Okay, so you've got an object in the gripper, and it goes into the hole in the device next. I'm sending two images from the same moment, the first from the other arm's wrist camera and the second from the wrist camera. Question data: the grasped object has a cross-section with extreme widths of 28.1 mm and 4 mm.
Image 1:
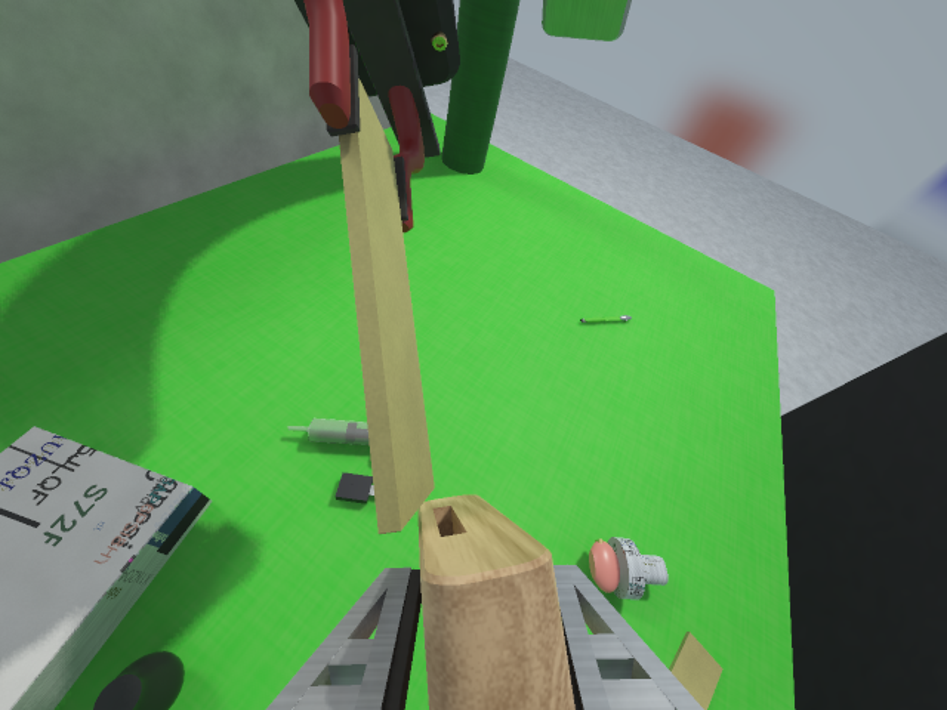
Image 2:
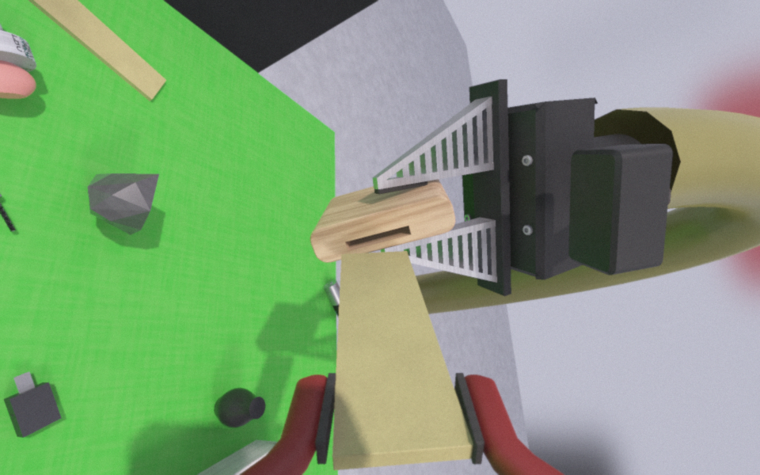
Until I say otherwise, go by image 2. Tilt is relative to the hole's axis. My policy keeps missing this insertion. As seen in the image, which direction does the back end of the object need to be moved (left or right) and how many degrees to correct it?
Left, 6 degrees
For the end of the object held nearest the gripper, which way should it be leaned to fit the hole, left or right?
left
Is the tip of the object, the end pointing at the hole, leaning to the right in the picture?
No
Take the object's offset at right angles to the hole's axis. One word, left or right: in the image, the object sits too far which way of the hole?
left
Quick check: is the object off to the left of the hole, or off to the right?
It's off to the left.
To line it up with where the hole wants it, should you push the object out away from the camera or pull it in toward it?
Pull in
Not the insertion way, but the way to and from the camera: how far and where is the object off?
7.6 mm too far from the camera
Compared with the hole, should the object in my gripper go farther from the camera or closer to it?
It should go closer to the camera.
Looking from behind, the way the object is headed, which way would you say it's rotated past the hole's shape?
Clockwise.
